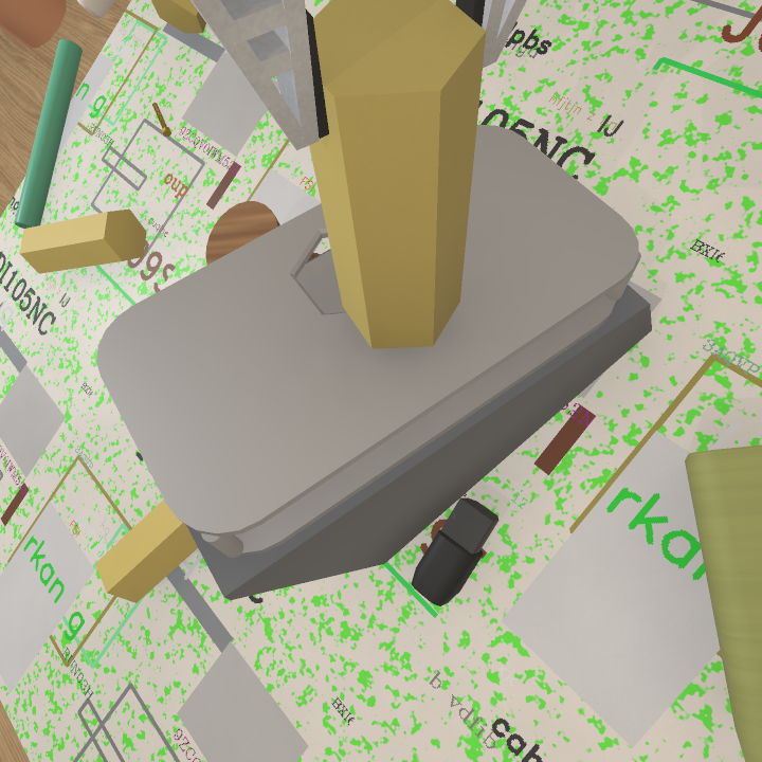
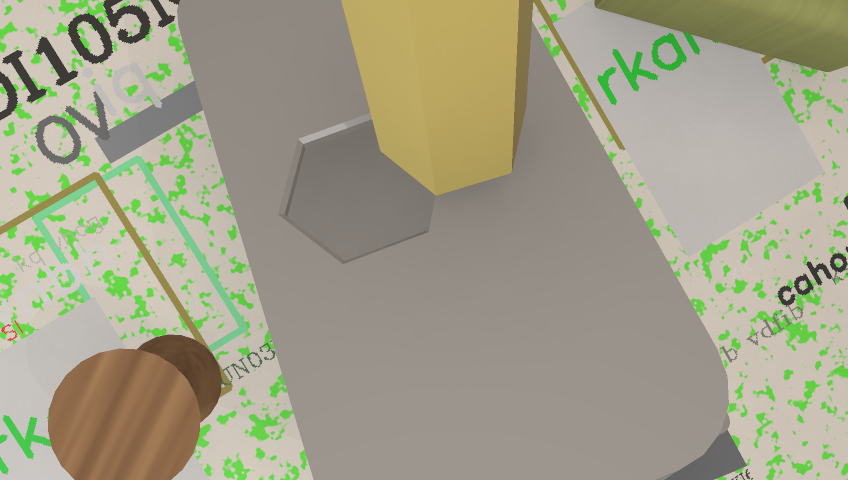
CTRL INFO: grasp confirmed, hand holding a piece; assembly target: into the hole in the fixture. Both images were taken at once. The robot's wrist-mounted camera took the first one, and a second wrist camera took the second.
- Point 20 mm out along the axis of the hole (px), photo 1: (343, 216)
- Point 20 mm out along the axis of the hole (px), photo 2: (343, 130)
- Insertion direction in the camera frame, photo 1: [0.06, 0.47, 0.88]

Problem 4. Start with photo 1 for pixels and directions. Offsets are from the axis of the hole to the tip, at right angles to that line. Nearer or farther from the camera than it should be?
nearer

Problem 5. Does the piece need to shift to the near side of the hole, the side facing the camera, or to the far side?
far
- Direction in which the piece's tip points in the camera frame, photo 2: [0.08, 0.41, 0.91]
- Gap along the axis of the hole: 4.0 mm
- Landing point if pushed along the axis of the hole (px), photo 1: (401, 312)
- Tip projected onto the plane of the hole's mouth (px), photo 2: (454, 139)

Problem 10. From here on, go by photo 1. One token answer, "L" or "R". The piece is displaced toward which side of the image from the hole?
R
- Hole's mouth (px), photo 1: (351, 266)
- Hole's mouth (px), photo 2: (361, 183)
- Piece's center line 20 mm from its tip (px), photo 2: (448, 68)
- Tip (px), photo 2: (453, 129)

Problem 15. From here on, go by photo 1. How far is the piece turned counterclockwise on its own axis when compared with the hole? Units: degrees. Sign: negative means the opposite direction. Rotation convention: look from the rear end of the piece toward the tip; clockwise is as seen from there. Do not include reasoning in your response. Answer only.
-4.1

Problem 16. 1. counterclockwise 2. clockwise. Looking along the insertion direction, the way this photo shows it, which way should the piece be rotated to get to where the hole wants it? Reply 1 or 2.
1
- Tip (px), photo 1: (401, 304)

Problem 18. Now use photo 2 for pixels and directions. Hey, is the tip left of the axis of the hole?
No

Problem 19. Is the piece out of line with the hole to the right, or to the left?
right
